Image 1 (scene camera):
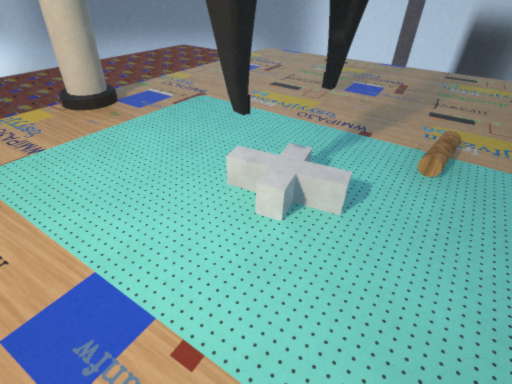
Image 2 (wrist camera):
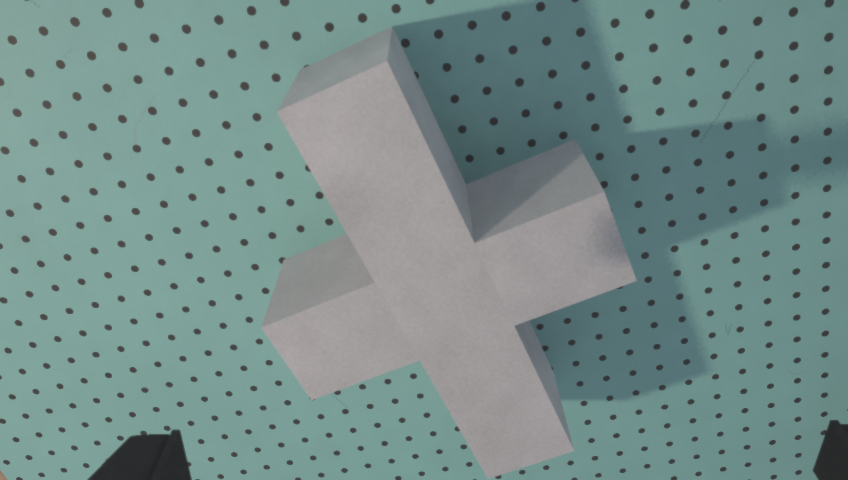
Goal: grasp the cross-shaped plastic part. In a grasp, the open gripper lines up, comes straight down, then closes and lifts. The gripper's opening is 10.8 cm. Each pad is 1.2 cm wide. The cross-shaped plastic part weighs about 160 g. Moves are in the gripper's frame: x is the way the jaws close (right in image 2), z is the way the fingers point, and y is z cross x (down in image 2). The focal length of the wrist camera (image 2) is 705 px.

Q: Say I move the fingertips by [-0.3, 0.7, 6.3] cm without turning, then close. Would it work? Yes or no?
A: Yes

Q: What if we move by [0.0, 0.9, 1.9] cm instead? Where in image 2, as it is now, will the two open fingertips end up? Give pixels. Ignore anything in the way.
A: [222, 417] and [759, 409]

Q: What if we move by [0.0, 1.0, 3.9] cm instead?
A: [244, 355] and [722, 348]

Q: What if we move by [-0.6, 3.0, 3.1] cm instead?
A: [220, 448] and [690, 442]

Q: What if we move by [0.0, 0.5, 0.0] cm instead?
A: [191, 473] and [813, 464]
